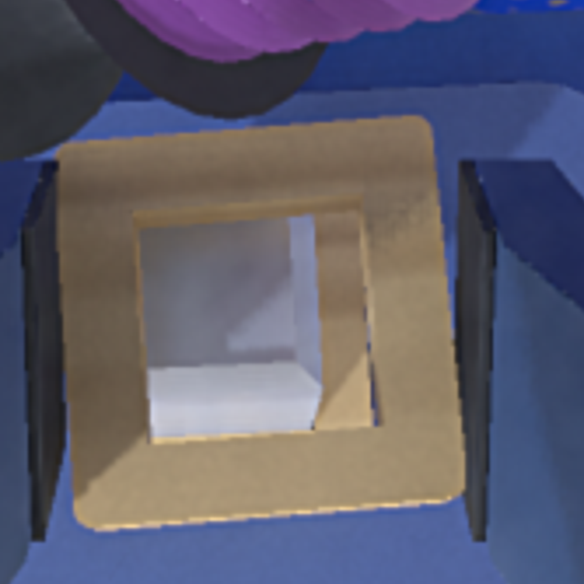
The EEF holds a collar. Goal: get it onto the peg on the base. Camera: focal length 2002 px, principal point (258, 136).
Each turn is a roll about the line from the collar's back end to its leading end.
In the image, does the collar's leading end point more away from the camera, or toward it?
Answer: Away
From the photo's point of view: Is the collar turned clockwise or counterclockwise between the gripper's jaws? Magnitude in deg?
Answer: 5 degrees counterclockwise
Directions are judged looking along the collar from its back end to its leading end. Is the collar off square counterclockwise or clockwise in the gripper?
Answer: Counterclockwise
